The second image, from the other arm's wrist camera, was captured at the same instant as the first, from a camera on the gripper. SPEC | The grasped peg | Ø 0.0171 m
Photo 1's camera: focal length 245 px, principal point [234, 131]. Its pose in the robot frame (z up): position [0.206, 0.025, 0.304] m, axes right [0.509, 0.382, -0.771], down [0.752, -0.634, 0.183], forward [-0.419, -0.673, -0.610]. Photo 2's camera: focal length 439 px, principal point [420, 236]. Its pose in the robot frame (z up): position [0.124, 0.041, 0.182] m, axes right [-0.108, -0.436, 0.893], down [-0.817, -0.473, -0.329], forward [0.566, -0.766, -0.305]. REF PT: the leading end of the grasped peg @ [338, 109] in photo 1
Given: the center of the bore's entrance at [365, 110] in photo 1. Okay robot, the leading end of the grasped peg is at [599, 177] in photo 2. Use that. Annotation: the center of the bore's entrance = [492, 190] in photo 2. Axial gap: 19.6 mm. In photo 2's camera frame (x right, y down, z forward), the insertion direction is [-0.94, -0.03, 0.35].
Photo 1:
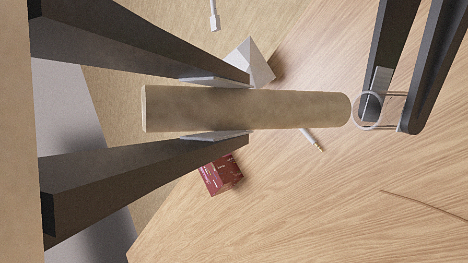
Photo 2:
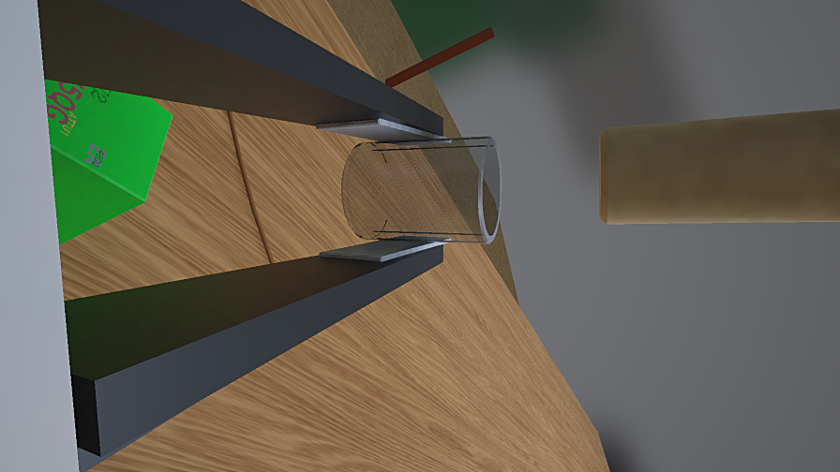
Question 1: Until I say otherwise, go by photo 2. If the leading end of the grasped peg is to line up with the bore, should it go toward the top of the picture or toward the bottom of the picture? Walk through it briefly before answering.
Tip at [599, 177], bore at [492, 190]
Gap along the axis ≈ 19.6 mm
Pushed straight in, it lands at [491, 178]
Its miss has a component of 12.2 px toward the top of the picture
Scale that way ≈ 5.11 px/mm
Offset = 12.2 / 5.11 = 2.4 mm
=> down
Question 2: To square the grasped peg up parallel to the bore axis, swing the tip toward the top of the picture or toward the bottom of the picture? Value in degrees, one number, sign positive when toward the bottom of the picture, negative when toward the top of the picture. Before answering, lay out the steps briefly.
Tip at [599, 177]
30 mm back along its center line: [808, 167]
If it were straight, that would be at [807, 174]
The difference has a component of 6.7 px toward the top of the picture
At about 6.5 px/mm, that's 6.7 / 6.5 = 1.0 mm
Its rear end leans asin(1.0 / 30) = 2° that way, so its tip points toward the bottom of the picture
=> -2
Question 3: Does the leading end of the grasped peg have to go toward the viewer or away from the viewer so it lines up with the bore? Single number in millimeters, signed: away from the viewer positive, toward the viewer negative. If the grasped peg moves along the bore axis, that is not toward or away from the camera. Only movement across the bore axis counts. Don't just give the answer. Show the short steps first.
Photo 2: tip at [599, 177], bore at [492, 190]
Photo 1: tip at [338, 109], bore at [365, 110]
Let g be the gap along the axis, d the offset away from photo 2's camera, and s the offset downward in photo 2
s ≈ -2.4 mm
In photo 2 it looks 19.1 mm out along the axis: 0.98 g + 0.2 d = 19.1
In photo 1 it looks -0.2 mm across the axis (down is positive): 0.98 d - 0.19 s = -0.2
Solving: g = 19.6 mm, d = -0.7 mm
=> 0.7
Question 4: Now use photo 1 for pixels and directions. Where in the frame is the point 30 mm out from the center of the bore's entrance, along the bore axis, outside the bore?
[317, 110]
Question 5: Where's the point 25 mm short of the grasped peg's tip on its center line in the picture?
[295, 109]
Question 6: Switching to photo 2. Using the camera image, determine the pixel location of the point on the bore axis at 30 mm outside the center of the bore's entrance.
[663, 190]
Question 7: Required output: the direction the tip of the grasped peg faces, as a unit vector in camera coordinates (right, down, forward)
[-0.93, 0.00, 0.36]
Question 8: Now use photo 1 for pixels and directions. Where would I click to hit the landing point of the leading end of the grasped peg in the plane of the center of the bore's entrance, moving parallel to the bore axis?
[369, 110]
